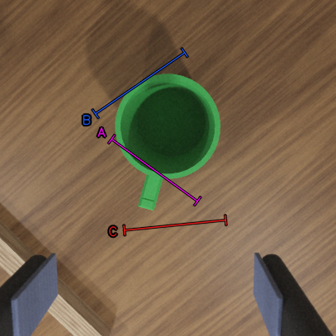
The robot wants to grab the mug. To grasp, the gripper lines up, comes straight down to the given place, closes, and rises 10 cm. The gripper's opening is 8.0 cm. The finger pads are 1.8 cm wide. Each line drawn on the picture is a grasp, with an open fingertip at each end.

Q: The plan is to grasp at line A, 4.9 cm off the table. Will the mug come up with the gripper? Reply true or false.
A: true
